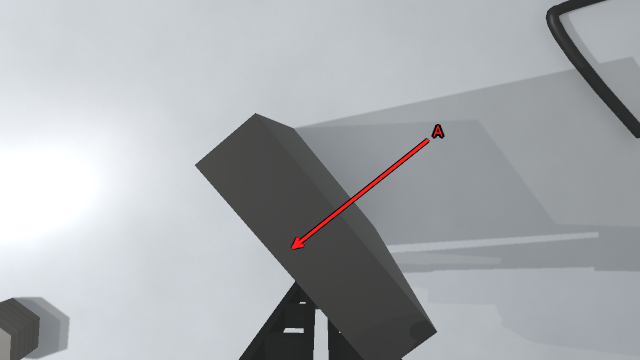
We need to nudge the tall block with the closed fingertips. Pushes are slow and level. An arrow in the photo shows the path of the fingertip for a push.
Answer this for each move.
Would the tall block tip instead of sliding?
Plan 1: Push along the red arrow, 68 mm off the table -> Yes
